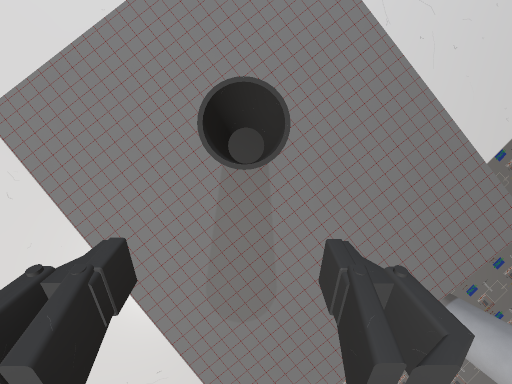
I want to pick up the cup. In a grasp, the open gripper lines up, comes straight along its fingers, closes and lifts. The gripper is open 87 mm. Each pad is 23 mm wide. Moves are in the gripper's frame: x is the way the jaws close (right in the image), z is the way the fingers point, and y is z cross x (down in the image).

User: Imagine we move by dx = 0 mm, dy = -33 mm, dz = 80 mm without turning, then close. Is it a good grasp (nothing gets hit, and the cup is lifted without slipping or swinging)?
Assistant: Yes.
